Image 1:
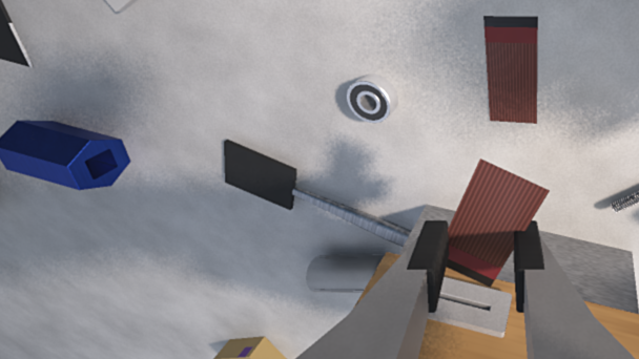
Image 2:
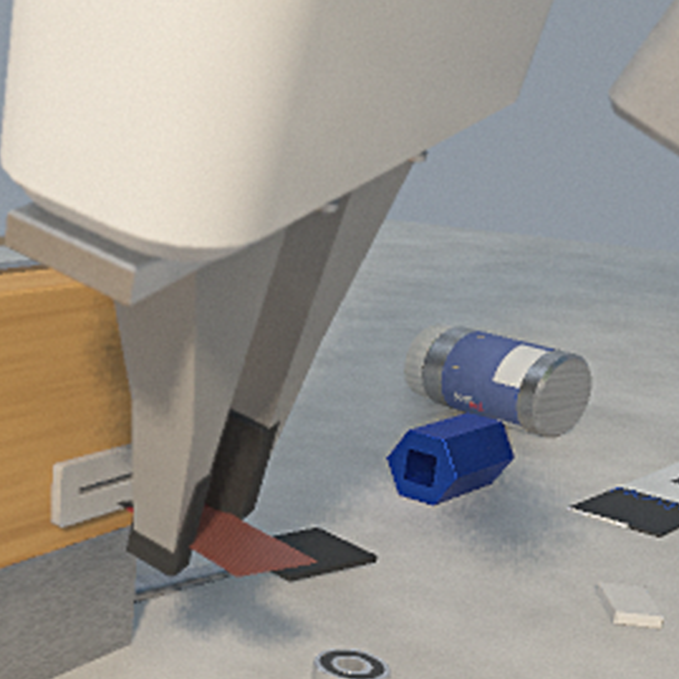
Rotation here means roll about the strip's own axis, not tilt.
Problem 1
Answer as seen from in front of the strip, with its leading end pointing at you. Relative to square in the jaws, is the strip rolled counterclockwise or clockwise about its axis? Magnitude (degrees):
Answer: 13° counterclockwise
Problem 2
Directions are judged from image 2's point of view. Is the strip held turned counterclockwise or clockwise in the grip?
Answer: clockwise
